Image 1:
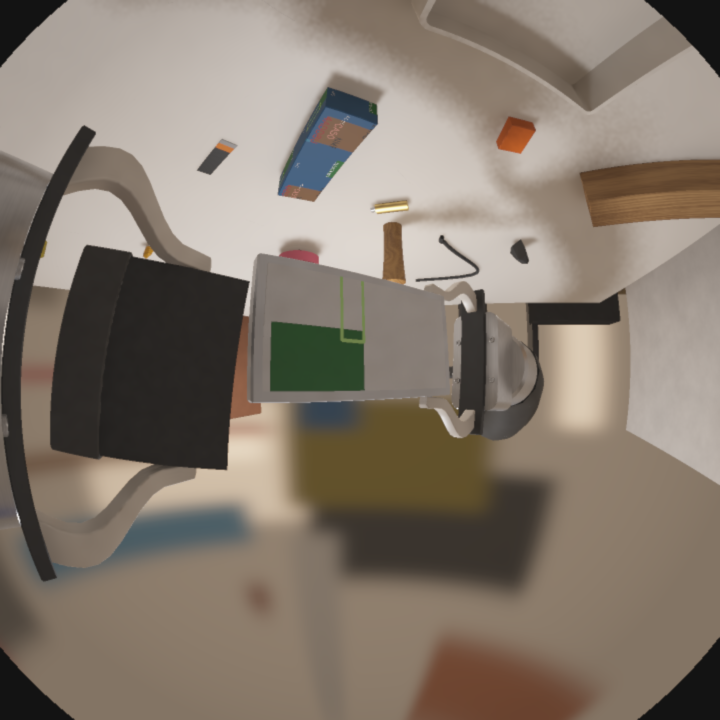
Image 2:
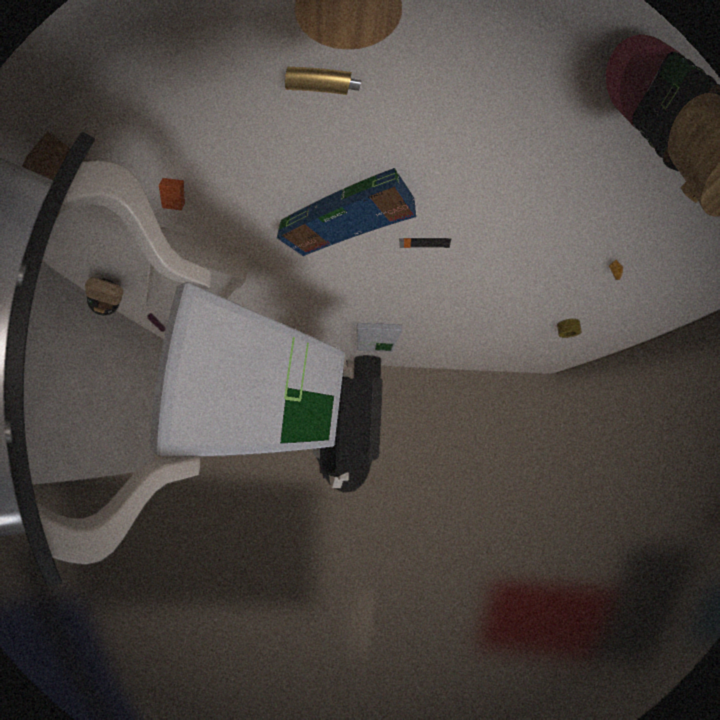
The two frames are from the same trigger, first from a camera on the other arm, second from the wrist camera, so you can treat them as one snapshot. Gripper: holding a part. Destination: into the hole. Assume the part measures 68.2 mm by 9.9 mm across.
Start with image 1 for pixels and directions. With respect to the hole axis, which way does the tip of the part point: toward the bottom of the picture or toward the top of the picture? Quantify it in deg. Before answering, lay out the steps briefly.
Tip at [250, 325]
50 mm back along its center line: [346, 334]
If it were straight, that would be at [346, 344]
The difference has a component of 10.3 px toward the top of the picture
At about 1.93 px/mm, that's 10.3 / 1.93 = 5.3 mm
Its rear end leans asin(5.3 / 50) = 6° that way, so its tip points toward the bottom of the picture
So: Down, 6 deg
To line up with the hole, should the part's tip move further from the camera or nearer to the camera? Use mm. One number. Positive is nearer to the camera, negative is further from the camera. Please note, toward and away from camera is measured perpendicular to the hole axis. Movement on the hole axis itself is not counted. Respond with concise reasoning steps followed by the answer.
Image 1: tip at [250, 325], hole at [231, 374]
Image 2: tip at [334, 398], hole at [330, 427]
Let g be the gap along the axis, d the offset away from image 1's camera, and s the offset downward in image 1
s ≈ -21.8 mm
In image 1 it looks 5.0 mm out along the axis: 0.99 g - 0.13 d - 0.01 s = 5.0
In image 2 it looks -7.4 mm out along the axis: 0.56 g - 0.82 d + 0.13 s = -7.4
Solving: g = 6.1 mm, d = 9.7 mm
So: 9.7
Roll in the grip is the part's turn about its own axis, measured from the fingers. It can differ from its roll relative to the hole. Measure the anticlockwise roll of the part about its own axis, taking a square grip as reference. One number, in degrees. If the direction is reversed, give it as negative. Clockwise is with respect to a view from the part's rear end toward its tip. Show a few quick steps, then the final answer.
Across its tip, its midline runs from [248, 400] to [255, 257]
Square in the fingers, that would run from [248, 400] to [256, 257]
So it's rolled about 1° clockwise
So: -1
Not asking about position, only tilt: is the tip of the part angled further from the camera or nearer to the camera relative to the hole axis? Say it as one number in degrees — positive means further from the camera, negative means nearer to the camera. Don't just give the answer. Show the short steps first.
Tip at [250, 325]
50 mm back along its center line: [346, 334]
If it were straight, that would be at [346, 344]
The difference has a component of 0.9 px further from the camera
At about 0.96 px/mm, that's 0.9 / 0.96 = 0.9 mm
Its rear end leans asin(0.9 / 50) = 1° that way, so its tip points nearer to the camera
So: -1
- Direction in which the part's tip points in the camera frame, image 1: [-0.84, -0.05, -0.54]
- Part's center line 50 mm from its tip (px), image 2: [288, 390]
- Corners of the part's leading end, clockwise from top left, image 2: [335, 352], [344, 352], [333, 444], [324, 443]
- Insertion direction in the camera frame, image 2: [0.47, 0.09, 0.88]
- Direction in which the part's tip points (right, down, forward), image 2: [0.46, 0.20, 0.87]
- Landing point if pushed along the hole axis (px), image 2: [338, 397]
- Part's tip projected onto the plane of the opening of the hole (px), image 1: [237, 322]
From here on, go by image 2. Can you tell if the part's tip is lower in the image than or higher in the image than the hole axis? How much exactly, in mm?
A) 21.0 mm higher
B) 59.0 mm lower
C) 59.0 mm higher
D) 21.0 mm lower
A
